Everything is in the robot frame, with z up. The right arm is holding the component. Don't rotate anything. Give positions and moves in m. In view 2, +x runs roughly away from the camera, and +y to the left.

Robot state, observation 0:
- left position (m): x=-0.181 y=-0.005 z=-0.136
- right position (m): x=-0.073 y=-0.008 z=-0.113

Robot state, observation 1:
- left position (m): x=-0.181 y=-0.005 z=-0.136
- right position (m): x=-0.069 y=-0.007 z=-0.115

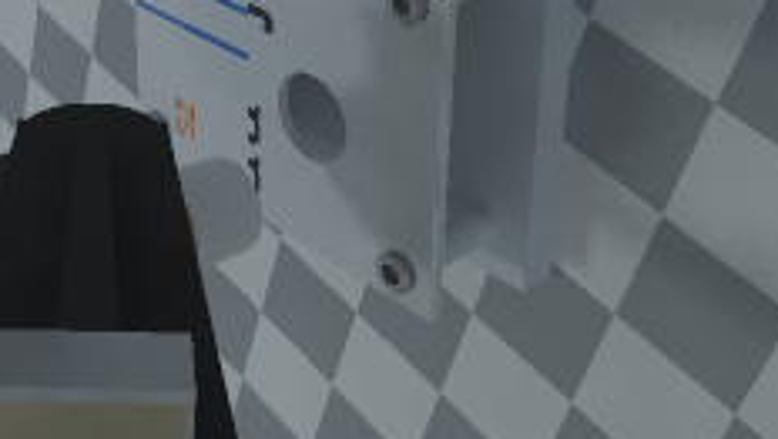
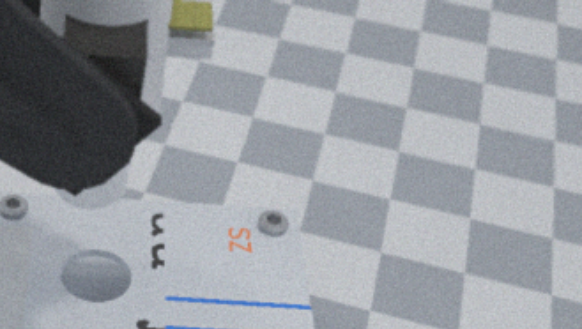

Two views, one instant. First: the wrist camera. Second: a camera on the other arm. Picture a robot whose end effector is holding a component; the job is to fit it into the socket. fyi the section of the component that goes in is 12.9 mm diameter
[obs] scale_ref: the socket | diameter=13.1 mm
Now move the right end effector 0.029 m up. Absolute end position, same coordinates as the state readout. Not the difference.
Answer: x=-0.069 y=-0.007 z=-0.086
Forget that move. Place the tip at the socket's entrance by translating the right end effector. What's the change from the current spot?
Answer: x=-0.005 y=-0.003 z=-0.017
